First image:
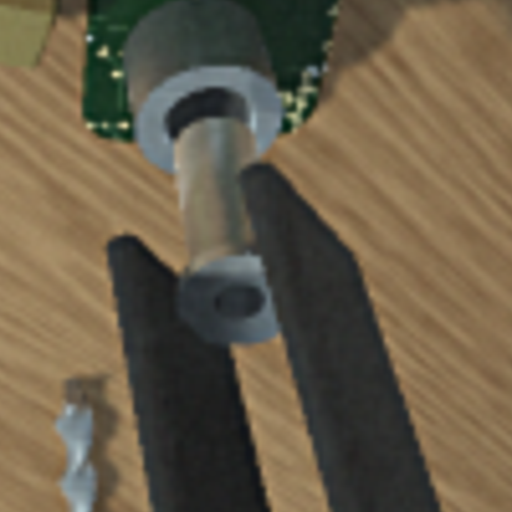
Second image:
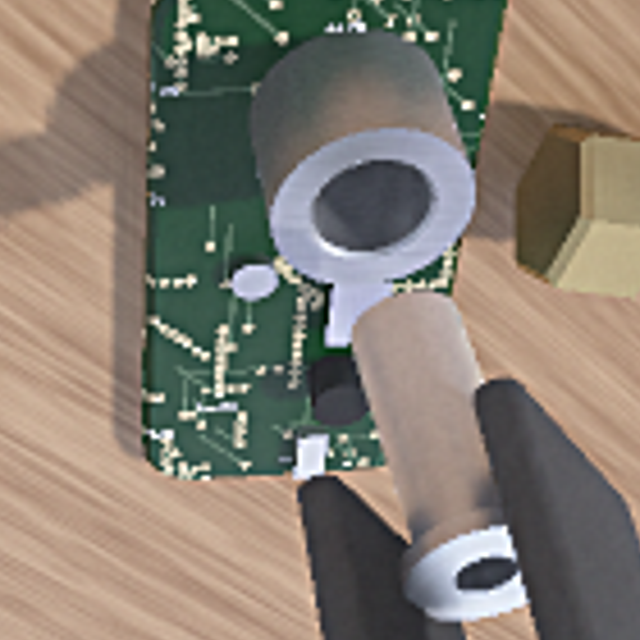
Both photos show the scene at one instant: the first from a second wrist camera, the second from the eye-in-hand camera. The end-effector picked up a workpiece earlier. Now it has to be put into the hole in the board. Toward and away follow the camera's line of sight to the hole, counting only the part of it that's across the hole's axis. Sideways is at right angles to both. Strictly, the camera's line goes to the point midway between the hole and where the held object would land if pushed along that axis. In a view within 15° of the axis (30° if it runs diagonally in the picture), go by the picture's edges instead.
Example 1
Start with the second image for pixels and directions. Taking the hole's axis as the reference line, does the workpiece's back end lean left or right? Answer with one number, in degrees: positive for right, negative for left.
2
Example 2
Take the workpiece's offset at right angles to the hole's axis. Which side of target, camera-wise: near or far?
Far.
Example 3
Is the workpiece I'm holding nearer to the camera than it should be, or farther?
It's farther than it should be.
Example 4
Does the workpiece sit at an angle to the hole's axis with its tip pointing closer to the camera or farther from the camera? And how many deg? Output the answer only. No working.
closer, 5°
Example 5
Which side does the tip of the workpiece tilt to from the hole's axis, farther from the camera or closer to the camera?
closer
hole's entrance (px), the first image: (208, 123)
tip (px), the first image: (215, 150)
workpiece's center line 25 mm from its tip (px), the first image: (237, 284)
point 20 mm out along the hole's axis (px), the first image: (233, 228)
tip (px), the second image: (404, 328)
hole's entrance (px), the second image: (372, 210)
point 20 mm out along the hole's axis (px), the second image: (413, 359)
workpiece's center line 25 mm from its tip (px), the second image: (477, 547)
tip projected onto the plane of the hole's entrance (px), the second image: (382, 248)
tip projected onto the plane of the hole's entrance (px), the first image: (201, 94)
